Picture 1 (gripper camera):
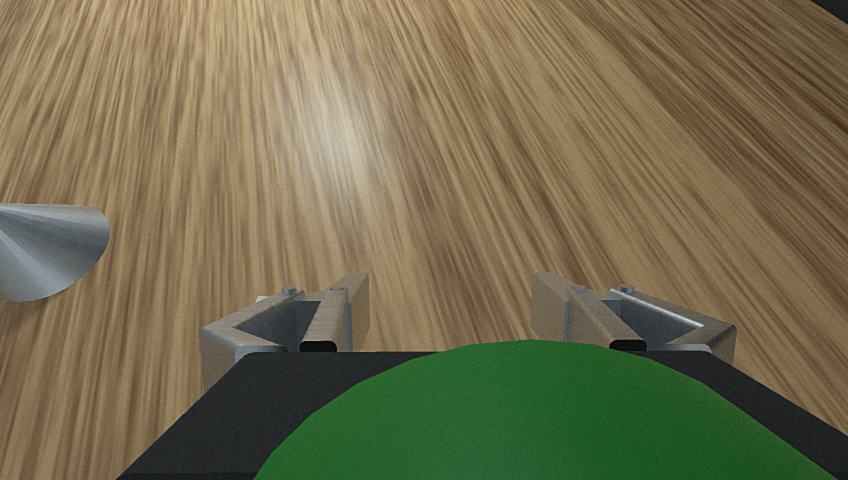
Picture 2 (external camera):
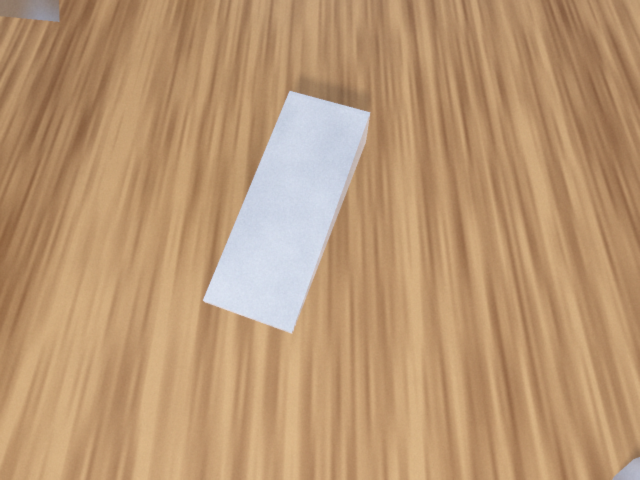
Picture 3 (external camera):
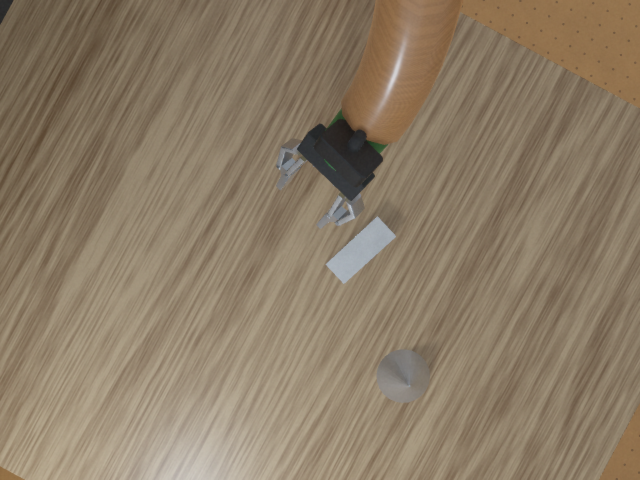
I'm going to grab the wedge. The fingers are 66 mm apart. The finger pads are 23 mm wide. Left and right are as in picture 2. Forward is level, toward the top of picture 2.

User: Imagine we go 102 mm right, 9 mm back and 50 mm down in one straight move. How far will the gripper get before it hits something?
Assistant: All the way
